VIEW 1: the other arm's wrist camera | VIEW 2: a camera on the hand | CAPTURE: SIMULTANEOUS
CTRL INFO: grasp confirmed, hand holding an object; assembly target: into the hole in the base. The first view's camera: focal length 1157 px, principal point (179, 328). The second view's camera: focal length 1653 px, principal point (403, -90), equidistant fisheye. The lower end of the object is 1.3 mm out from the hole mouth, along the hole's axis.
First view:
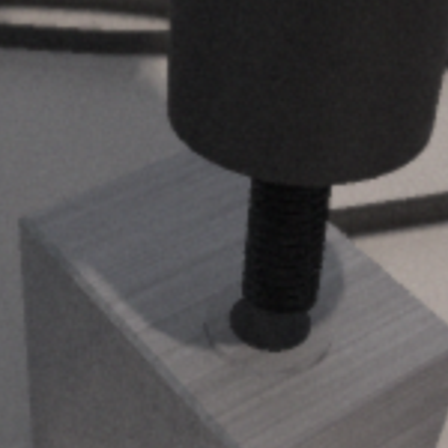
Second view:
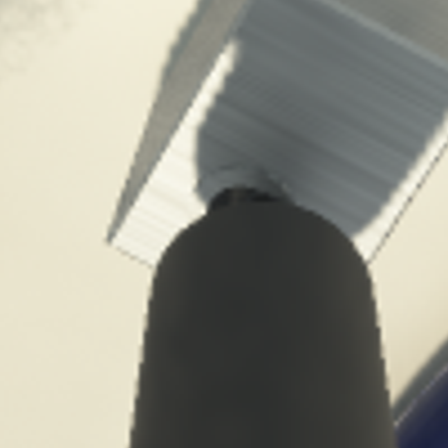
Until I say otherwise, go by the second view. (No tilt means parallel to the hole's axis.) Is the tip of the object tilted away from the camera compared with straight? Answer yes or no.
yes
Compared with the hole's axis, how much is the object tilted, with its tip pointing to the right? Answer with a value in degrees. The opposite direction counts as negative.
-4
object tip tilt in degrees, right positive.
-4
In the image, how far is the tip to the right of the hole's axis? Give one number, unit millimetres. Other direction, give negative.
2.6
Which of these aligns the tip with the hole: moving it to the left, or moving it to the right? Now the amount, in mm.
Left, 2.6 mm
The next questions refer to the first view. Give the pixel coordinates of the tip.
(279, 295)
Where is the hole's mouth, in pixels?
(270, 321)
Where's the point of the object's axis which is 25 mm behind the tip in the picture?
(303, 76)
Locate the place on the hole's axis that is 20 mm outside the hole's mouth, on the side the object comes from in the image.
(295, 167)
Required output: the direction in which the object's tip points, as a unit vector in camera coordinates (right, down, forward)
[-0.03, 0.75, 0.66]
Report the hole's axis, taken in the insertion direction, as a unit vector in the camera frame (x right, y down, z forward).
[-0.05, 0.68, 0.73]
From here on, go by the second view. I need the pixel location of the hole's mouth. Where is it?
(241, 217)
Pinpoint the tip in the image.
(262, 222)
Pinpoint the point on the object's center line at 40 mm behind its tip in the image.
(262, 388)
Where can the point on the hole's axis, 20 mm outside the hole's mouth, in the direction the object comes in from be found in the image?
(224, 302)
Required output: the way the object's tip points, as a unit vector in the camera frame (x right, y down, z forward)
[-0.08, -0.23, 0.97]
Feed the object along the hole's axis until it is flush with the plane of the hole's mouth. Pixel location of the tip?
(263, 217)
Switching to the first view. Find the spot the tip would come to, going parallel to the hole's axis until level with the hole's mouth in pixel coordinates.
(277, 304)
